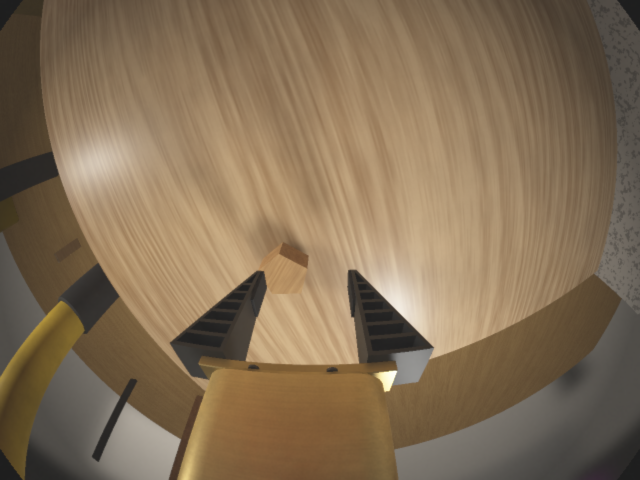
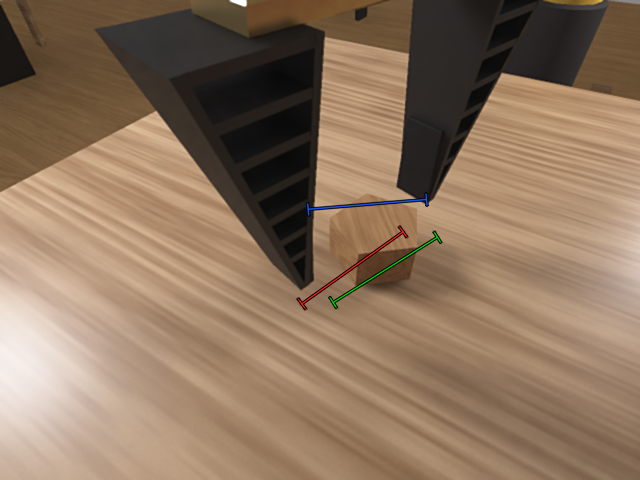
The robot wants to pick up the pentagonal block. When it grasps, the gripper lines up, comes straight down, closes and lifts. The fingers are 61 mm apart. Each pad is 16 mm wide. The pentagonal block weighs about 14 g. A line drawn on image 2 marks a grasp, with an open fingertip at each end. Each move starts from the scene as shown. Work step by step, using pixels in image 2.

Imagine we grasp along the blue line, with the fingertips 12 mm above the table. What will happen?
Open fingertips: (308, 209) and (426, 199)
Way in: clear.
The fingers overlap it by 9 mm from their tips.
They only catch its edge, so the first finger pushes it aside.
Answer: A finger catches its edge, and pushes it aside.

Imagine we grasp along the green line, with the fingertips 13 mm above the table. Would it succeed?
Open fingertips: (333, 302) and (437, 237)
Way in: clear.
The fingers overlap it by 8 mm from their tips.
They only catch its edge, so the first finger pushes it aside.
Answer: No
